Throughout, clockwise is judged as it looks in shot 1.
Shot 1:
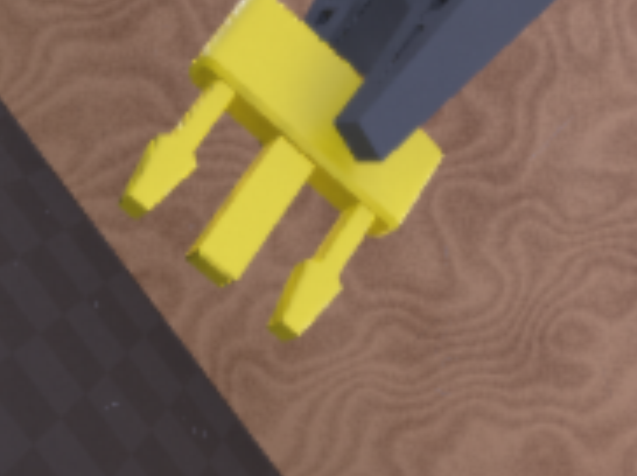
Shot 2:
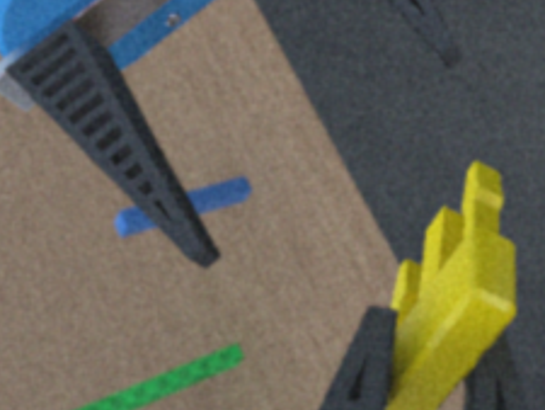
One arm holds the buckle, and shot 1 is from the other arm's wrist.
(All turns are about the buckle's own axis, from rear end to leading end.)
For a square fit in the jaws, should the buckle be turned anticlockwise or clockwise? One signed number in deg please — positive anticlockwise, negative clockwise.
-23
